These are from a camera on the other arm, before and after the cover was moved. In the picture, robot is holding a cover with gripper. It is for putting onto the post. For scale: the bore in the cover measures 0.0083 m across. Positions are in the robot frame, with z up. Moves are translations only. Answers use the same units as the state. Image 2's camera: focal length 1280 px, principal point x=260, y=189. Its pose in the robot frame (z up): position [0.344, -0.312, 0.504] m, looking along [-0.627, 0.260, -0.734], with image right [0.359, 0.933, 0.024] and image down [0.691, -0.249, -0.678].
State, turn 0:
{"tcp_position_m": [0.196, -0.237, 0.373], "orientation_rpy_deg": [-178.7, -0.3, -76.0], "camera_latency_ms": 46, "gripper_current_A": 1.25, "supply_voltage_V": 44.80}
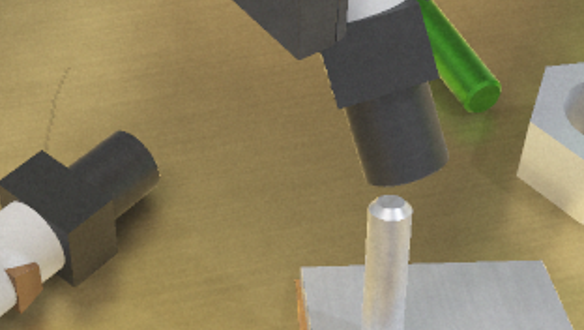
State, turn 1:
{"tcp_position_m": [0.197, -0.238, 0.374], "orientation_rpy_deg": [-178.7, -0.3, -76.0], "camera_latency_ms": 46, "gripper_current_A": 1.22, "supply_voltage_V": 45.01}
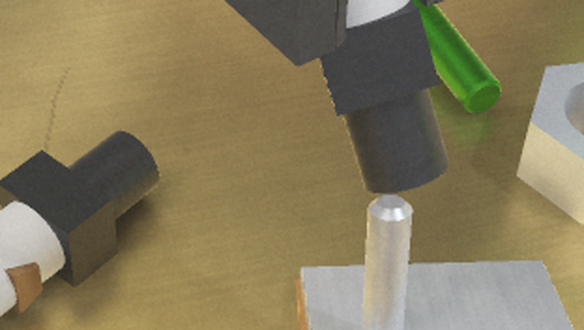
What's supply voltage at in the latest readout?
45.01 V
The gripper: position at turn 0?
[0.196, -0.237, 0.373]
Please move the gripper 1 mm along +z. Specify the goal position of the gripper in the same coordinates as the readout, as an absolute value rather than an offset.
[0.197, -0.238, 0.375]
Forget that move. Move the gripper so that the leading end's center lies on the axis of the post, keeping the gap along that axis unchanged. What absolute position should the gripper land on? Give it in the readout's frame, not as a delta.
[0.193, -0.239, 0.373]
